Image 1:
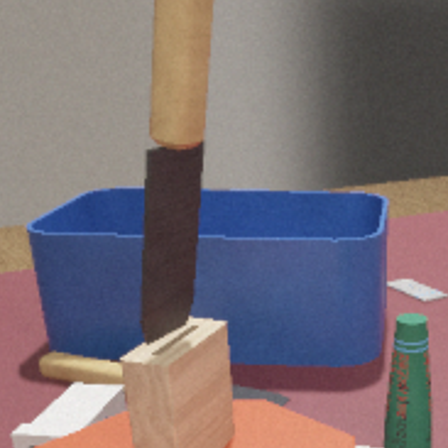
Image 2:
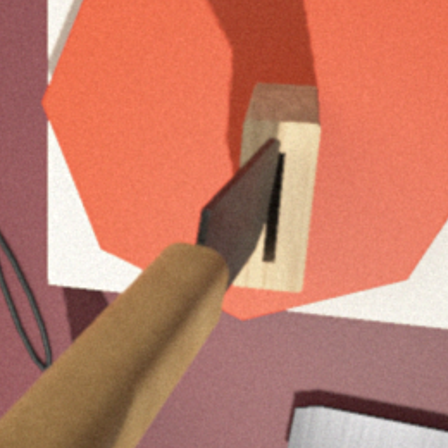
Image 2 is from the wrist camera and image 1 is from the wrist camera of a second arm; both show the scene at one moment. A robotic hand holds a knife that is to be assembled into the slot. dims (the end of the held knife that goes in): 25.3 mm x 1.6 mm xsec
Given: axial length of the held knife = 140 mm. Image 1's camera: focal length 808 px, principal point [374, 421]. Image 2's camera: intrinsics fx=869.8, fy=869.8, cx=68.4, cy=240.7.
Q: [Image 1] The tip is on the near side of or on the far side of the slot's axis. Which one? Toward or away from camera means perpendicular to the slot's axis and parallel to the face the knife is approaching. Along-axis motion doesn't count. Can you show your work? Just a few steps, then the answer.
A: Image 1: tip at [166, 334], slot at [176, 339]
Image 2: tip at [270, 184], slot at [273, 208]
Let g be the gap along the axis, d the offset away from image 1's camera, and s the offset to the right in image 1
s ≈ -2.8 mm
In image 1 it looks 1.8 mm out along the axis: 0.93 g + 0.36 d = 1.8
In image 2 it looks -5.1 mm out along the axis: 0.32 g + 0.79 d + 0.52 s = -5.1
Solving: g = 4.4 mm, d = -6.4 mm
=> Near side
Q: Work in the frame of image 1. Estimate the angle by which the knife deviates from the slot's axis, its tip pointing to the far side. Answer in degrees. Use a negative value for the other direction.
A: 5
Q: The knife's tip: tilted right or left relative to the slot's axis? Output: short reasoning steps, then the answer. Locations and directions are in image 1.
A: Tip at [166, 334]
50 mm back along its center line: [175, 173]
If it were straight, that would be at [147, 168]
The difference has a component of 26.8 px right
At about 3.65 px/mm, that's 26.8 / 3.65 = 7.3 mm
Its tail end leans asin(7.3 / 50) = 8° that way, so its tip points left
=> Left
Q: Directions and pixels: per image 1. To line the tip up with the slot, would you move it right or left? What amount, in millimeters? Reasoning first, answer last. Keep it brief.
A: Tip at [166, 334], slot at [176, 339]
Gap along the axis ≈ 4.4 mm
Pushed straight in, it lands at [168, 347]
Its miss has a component of 9.0 px left
Scale that way ≈ 3.24 px/mm
Offset = 9.0 / 3.24 = 2.8 mm
=> Right, 2.8 mm
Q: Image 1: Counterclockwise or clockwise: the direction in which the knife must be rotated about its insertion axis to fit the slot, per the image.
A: counterclockwise
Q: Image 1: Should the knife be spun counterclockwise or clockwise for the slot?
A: Counterclockwise
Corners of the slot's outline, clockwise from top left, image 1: [150, 354], [192, 325], [200, 326], [159, 355]
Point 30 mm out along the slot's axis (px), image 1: [166, 247]
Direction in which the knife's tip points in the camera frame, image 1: [-0.18, 0.85, 0.50]
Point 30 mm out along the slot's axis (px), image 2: [267, 257]
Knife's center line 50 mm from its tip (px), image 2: [207, 264]
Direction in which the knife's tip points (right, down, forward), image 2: [0.41, -0.33, 0.85]
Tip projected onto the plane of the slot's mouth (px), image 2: [271, 179]
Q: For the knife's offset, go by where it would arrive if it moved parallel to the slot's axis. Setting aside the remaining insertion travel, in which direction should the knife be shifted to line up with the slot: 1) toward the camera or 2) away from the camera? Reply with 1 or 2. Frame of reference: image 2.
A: 2
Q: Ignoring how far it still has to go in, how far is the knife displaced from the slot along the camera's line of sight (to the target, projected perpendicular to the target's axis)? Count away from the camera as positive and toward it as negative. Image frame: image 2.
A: -6.9 mm
